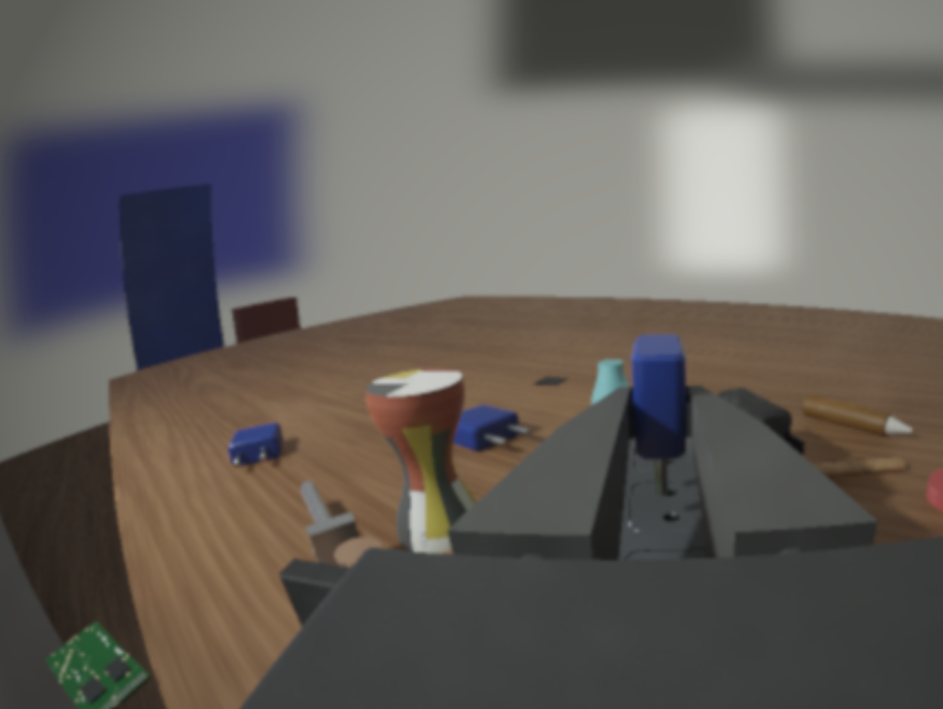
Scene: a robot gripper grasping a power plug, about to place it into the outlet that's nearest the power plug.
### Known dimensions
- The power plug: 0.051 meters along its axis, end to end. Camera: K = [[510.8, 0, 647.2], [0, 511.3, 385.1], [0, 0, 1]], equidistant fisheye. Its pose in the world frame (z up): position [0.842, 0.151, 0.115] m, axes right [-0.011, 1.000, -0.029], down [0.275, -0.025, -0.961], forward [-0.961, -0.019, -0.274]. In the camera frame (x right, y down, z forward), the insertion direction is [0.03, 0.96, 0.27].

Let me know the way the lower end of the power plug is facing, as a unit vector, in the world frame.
[0.00, 0.00, -1.00]
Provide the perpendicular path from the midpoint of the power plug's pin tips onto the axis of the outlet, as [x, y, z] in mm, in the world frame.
[1.2, 3.0, 0.0]
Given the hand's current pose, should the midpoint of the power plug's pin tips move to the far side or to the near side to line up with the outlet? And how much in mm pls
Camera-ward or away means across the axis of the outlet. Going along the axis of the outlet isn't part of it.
near side, 1 mm
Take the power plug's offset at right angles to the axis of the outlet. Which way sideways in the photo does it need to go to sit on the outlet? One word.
right
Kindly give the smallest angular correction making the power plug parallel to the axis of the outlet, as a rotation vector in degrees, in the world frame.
[0, 0, 0]
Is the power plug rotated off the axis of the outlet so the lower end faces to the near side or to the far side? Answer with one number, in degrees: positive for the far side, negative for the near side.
0
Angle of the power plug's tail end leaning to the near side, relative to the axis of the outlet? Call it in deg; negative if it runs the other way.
0
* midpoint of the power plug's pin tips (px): (661, 482)
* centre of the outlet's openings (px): (670, 504)
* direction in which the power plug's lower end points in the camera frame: [0.03, 0.96, 0.27]
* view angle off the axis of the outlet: 61°
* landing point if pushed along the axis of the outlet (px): (661, 503)
